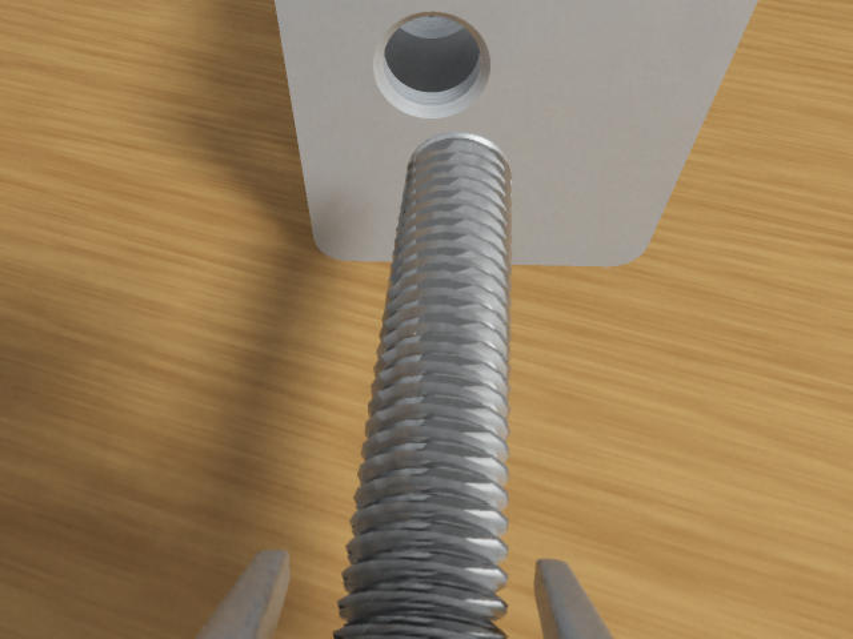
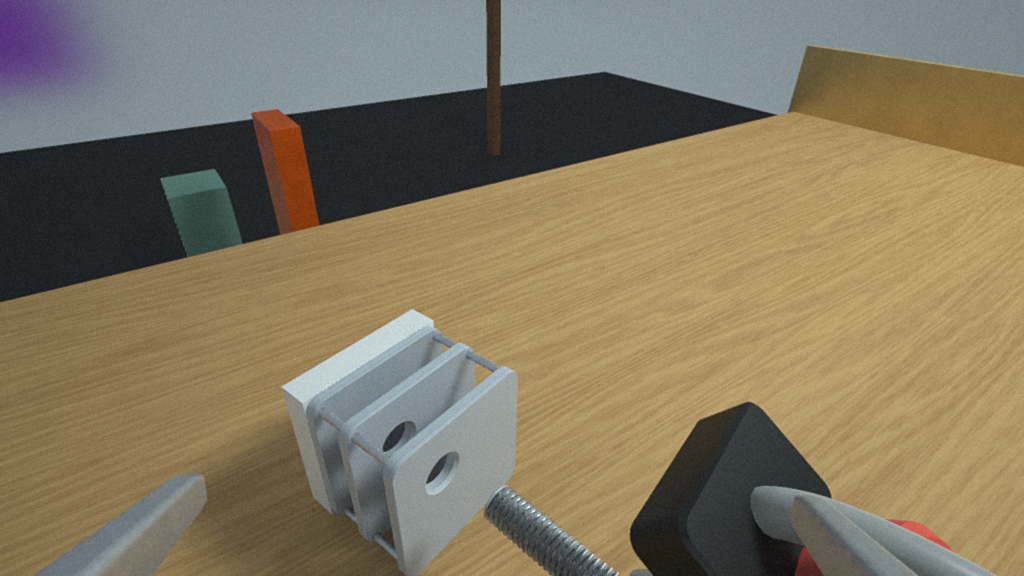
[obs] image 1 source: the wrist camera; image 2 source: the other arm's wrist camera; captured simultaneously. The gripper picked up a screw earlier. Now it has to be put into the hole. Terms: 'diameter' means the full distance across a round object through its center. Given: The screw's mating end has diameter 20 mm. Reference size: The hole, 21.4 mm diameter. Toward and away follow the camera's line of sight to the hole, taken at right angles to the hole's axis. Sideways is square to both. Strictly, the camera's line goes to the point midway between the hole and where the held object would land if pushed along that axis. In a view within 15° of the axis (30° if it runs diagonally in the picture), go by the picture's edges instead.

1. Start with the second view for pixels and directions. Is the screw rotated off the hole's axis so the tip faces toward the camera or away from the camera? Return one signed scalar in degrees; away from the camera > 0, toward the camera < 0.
+3
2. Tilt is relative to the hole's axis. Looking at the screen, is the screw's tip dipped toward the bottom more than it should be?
No
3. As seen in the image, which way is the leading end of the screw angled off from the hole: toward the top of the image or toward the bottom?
top
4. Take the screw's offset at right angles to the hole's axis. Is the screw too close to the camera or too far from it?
Too far
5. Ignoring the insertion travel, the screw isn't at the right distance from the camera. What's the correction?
Bring it closer to the camera.
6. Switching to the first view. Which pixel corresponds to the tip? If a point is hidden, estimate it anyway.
[459, 172]
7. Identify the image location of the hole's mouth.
[431, 69]
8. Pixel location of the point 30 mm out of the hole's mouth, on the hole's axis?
[431, 160]
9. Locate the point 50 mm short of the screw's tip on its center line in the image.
[439, 406]
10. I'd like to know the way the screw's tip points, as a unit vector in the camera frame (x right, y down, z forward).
[0.09, -0.79, 0.60]
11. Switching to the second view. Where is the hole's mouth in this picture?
[443, 473]
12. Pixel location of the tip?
[496, 501]
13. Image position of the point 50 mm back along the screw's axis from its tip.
[575, 567]
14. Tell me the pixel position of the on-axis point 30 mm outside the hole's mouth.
[486, 504]
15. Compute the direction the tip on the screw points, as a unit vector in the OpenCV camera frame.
[-0.73, -0.37, 0.57]
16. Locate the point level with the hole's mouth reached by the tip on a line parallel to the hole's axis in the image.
[449, 467]
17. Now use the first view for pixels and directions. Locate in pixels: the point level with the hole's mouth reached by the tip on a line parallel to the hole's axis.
[455, 72]
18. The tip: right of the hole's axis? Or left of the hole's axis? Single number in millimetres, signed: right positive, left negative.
+5.0
